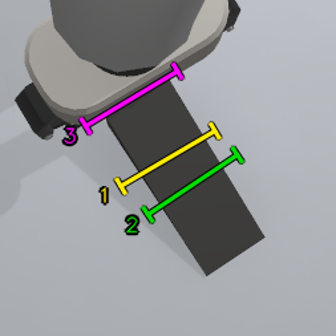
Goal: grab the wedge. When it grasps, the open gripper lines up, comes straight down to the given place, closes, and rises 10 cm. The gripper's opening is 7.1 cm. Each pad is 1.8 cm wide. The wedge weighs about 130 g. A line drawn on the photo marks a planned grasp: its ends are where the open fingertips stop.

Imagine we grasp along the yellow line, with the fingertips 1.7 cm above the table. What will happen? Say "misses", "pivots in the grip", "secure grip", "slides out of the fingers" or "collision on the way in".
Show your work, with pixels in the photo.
Open fingertips: [120, 186] and [215, 130]
Way in: clear.
The fingers overlap it by 2.0 cm from their tips.
Width at the pads: 4.6 cm
Once gripped, the pads press on it head-on.
Weight: about 130 g
Center of mass: [171, 156], 0.0 cm horizontally from the middle of where it's gripped
The pads can hold that.
Answer: secure grip
